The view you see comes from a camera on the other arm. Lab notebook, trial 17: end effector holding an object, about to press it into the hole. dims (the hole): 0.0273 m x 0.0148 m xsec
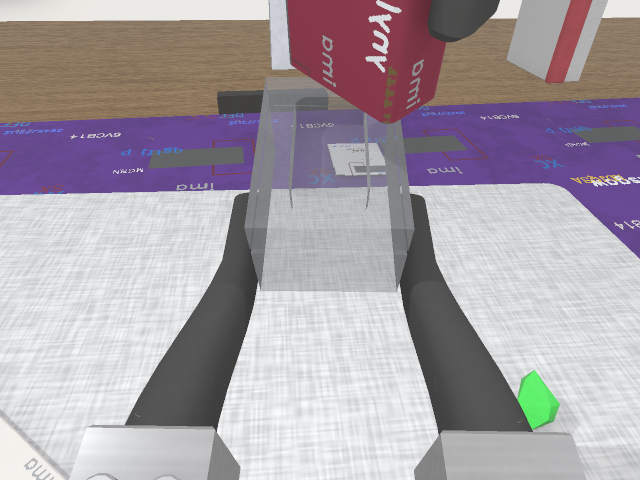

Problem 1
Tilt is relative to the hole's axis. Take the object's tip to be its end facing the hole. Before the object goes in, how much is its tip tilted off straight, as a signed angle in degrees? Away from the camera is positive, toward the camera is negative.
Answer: -3.3°
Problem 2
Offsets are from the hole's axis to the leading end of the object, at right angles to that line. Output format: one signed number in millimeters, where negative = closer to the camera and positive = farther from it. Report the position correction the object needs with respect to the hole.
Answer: -2.9
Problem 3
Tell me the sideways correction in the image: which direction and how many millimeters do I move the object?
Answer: Left, 4.9 mm
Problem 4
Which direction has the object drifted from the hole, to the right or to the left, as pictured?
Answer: It has drifted to the right.
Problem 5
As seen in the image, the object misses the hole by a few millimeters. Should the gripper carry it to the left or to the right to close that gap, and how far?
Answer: To the left, 4.9 mm
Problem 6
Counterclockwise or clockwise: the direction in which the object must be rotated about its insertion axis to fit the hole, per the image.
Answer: clockwise
